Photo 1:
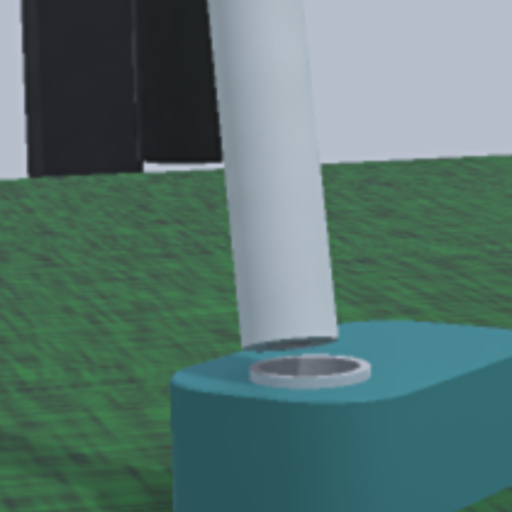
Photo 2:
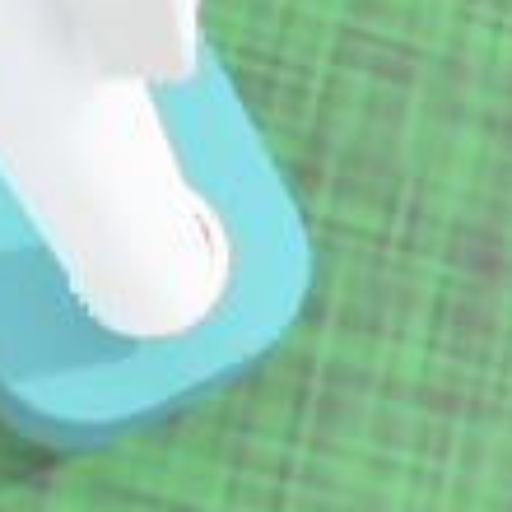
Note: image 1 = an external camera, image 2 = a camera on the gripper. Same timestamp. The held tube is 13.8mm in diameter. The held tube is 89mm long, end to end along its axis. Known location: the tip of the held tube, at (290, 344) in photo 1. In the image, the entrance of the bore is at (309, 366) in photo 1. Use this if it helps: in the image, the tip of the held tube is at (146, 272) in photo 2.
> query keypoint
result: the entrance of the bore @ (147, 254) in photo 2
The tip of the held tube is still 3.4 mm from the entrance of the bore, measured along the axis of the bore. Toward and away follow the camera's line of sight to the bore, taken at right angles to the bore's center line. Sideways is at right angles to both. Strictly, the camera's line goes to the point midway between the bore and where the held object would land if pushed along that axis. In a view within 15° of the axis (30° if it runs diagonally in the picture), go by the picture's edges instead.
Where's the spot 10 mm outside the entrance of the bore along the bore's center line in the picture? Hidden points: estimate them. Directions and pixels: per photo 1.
(308, 297)

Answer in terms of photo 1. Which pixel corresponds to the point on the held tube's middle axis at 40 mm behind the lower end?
(262, 71)

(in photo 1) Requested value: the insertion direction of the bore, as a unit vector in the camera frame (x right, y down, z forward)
[0.02, 0.99, 0.16]

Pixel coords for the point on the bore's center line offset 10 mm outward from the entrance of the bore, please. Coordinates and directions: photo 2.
(161, 230)

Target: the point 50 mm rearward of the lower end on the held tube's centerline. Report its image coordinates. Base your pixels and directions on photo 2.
(41, 71)

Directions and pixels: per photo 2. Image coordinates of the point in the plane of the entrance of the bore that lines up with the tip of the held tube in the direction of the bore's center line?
(142, 280)

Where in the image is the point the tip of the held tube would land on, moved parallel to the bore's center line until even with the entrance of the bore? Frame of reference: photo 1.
(290, 368)

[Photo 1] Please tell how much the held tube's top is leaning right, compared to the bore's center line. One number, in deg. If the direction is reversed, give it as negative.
-5

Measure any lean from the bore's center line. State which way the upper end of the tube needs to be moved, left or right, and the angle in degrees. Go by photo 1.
Right, 5 degrees

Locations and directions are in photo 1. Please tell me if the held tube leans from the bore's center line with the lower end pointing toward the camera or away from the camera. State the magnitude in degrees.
toward, 17°

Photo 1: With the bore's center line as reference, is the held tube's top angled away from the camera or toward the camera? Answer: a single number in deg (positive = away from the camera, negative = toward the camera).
+17

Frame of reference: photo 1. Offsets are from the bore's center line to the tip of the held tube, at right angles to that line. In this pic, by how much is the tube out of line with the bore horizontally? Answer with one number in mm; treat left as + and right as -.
+2.7 mm

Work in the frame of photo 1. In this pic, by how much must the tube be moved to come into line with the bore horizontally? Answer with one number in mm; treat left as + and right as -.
-2.7 mm

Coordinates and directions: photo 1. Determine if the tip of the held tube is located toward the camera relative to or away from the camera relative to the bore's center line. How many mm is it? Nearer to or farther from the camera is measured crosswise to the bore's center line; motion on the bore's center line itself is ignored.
toward, 0.9 mm
